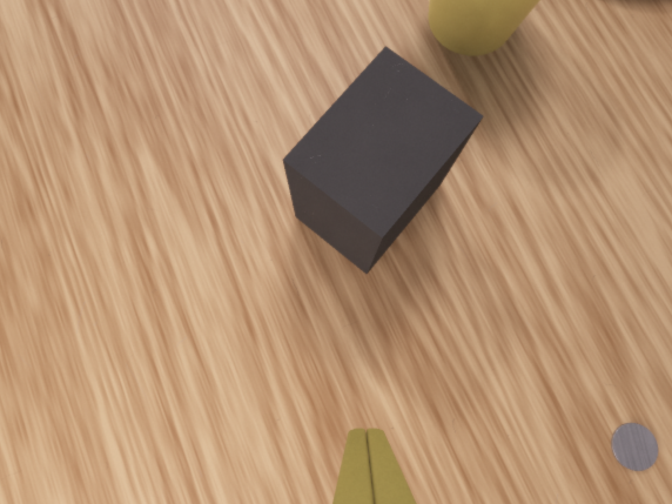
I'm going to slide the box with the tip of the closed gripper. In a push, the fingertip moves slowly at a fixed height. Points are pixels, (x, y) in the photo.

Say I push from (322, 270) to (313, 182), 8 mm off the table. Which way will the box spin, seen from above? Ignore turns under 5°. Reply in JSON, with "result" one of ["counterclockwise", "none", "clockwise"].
{"result": "clockwise"}
